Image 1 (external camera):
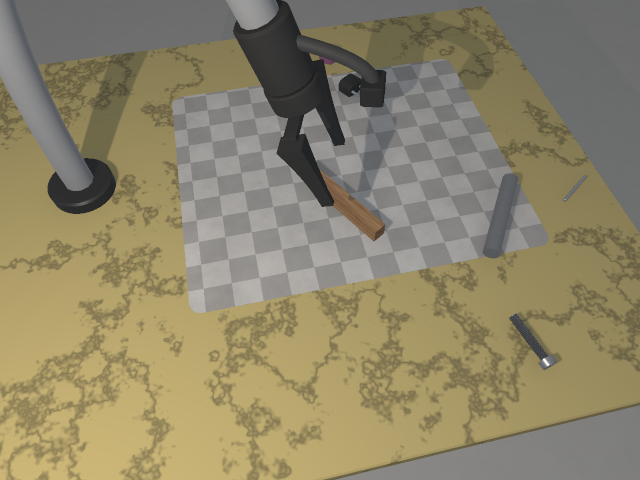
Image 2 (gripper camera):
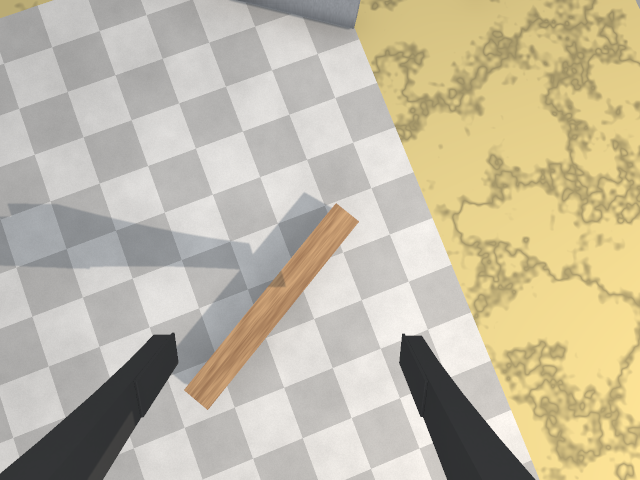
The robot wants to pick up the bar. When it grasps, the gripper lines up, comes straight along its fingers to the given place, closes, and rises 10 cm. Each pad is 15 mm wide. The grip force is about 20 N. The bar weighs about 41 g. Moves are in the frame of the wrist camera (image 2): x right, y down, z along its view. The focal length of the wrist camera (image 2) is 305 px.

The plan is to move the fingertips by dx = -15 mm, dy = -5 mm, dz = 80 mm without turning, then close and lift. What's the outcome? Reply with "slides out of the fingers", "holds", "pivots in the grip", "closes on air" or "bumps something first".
holds
